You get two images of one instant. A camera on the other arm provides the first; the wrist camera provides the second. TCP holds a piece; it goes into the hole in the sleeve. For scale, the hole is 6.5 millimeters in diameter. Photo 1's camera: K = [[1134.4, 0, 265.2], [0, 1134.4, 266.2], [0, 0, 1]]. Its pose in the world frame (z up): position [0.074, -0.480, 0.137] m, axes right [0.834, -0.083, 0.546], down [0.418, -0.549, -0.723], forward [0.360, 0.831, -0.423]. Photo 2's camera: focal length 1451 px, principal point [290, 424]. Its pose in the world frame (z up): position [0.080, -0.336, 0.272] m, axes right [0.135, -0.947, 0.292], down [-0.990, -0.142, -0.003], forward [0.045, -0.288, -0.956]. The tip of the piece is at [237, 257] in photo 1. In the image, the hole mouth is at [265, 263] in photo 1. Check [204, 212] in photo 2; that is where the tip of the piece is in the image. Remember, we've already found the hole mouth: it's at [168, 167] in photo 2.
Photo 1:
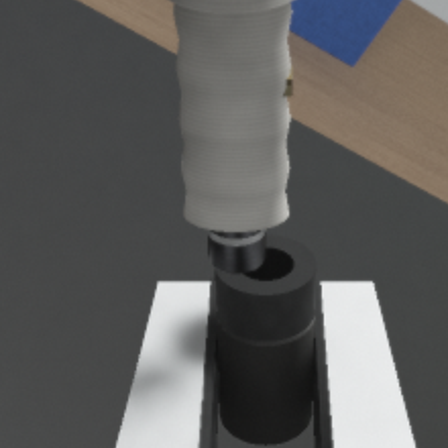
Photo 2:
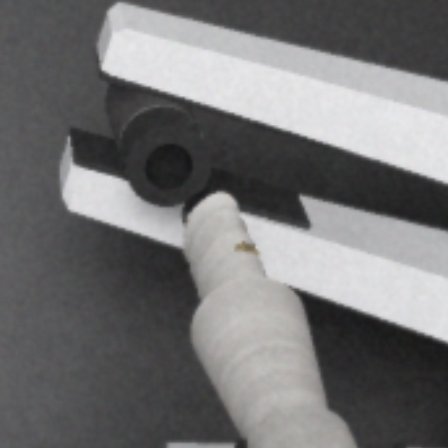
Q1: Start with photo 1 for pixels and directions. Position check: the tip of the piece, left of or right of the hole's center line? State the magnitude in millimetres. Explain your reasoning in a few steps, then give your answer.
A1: Tip at [237, 257], hole at [265, 263]
Gap along the axis ≈ 4.7 mm
Pushed straight in, it lands at [237, 291]
Its miss has a component of 28.2 px left
Scale that way ≈ 8.9 px/mm
Offset = 28.2 / 8.9 = 3.2 mm
Answer: left, 3.2 mm
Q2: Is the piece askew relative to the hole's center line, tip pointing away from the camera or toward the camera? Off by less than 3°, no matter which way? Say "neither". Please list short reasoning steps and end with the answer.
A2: If it were straight, the piece would be seen about 54° from end-on
It's seen about 54° from end-on
Its rear end leans 54 - 54 = 0°
Answer: neither
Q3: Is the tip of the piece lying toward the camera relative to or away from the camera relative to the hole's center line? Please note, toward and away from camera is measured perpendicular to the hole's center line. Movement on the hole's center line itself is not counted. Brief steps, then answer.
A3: Photo 1: tip at [237, 257], hole at [265, 263]
Photo 2: tip at [204, 212], hole at [168, 167]
Let g be the gap along the axis, d the offset away from photo 1's camera, and s the offset to the right in photo 1
s ≈ -3.2 mm
In photo 1 it looks 0.7 mm out along the axis: 0.81 g + 0.59 d + 0.01 s = 0.7
In photo 2 it looks 7.1 mm out along the axis: 0.43 g - 0.54 d - 0.73 s = 7.1
Solving: g = 4.6 mm, d = -5.1 mm
Answer: toward
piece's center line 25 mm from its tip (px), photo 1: [232, 43]
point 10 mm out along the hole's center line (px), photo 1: [265, 189]
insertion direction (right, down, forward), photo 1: [0.00, 0.80, 0.60]
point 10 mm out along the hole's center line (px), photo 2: [180, 199]
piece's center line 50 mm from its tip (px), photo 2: [283, 418]
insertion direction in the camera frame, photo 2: [-0.22, -0.55, 0.81]
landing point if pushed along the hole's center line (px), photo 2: [198, 197]
